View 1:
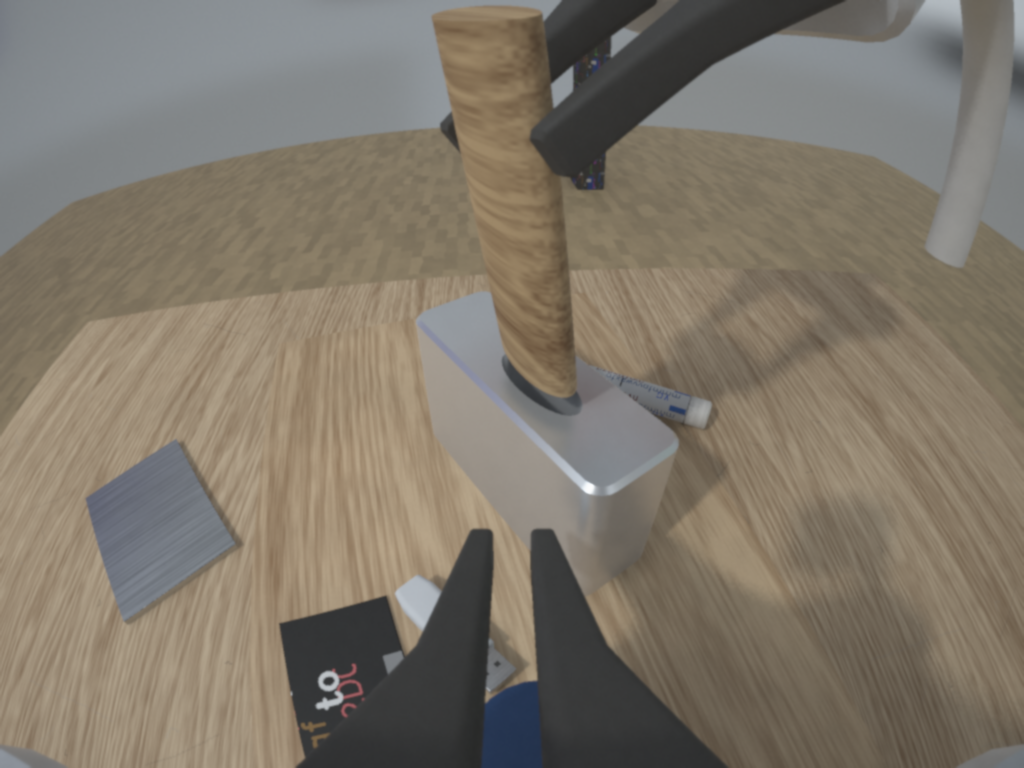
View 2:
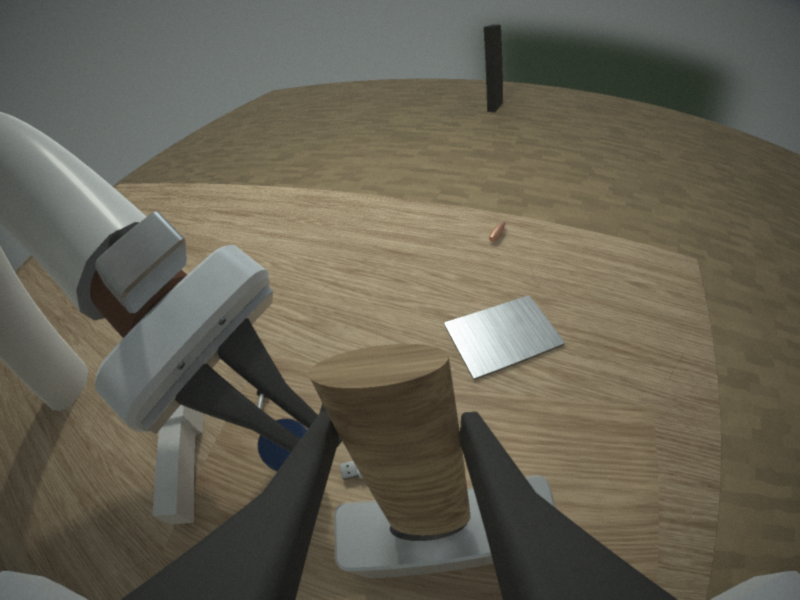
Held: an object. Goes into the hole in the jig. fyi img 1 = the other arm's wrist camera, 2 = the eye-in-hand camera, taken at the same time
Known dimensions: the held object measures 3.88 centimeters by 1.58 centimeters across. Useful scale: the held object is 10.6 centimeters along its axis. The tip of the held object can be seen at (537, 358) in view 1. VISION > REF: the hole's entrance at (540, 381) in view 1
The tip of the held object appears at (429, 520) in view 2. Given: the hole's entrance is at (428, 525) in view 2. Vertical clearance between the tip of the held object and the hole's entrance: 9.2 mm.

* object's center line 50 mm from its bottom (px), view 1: (517, 227)
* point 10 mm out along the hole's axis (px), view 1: (540, 357)
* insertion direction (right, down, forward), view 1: [0.01, 0.76, 0.65]
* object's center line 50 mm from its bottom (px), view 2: (412, 470)
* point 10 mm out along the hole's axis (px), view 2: (427, 521)
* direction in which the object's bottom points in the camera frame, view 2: [0.20, 0.81, 0.56]
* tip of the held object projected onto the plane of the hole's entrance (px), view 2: (430, 523)
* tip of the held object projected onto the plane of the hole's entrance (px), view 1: (536, 380)
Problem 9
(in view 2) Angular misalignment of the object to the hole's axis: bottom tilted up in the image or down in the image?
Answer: down
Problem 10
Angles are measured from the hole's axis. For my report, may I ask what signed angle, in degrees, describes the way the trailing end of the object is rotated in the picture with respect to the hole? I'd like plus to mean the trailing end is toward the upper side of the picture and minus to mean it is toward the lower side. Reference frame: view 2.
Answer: +11°
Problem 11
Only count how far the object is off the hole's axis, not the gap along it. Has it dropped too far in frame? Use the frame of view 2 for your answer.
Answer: No
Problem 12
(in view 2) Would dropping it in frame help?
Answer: Yes
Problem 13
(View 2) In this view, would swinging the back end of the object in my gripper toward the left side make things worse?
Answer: Yes
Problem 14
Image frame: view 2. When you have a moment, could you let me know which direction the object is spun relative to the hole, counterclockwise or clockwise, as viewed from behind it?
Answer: Clockwise
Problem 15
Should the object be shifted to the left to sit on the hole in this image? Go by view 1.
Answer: No
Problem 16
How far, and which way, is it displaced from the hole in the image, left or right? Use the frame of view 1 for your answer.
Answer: 1.1 mm left
